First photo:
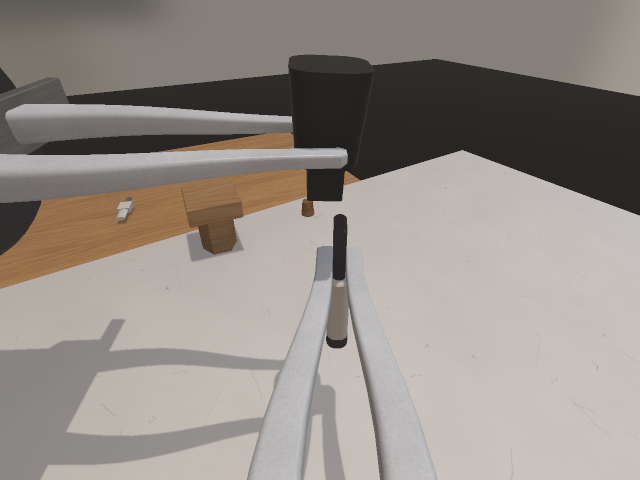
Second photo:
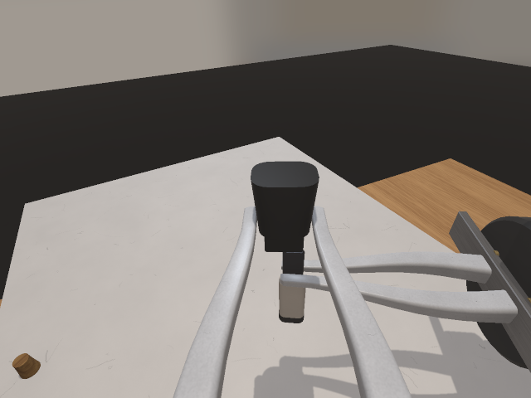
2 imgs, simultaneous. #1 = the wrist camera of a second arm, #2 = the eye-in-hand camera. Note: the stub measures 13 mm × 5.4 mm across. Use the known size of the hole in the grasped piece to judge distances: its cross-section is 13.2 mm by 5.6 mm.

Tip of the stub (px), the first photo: (340, 221)
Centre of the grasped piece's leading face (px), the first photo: (323, 188)
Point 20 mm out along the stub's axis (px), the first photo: (341, 174)
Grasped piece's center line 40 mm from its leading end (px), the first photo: (329, 75)
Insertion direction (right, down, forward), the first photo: [0.01, 0.81, 0.58]
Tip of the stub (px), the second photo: (293, 250)
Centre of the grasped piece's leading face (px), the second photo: (283, 244)
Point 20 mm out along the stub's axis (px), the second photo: (294, 224)
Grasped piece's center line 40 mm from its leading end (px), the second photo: (284, 179)
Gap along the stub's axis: 11.4 mm
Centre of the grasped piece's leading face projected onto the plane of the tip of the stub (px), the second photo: (283, 258)
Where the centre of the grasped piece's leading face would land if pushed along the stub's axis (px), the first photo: (323, 213)

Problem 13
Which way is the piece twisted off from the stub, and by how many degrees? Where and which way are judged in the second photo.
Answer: Counterclockwise, 5°

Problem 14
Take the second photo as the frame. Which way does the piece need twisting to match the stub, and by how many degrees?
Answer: Clockwise, 5°

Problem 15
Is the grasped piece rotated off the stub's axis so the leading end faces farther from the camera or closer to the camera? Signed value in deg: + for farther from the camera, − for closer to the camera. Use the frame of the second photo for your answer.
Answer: -3

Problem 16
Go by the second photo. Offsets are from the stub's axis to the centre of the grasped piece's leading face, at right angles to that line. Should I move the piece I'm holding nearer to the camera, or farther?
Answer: I should move it farther.

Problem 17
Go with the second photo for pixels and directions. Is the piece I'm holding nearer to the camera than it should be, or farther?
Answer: It's nearer than it should be.

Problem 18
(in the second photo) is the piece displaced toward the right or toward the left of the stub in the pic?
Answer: toward the left

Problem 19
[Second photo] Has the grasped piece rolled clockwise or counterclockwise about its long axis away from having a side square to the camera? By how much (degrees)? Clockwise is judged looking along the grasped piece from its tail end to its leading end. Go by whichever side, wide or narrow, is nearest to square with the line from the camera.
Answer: Counterclockwise, 2°

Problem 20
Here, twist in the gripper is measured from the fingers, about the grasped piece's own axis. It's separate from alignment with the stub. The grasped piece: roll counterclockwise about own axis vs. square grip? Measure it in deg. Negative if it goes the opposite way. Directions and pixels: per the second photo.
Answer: 0
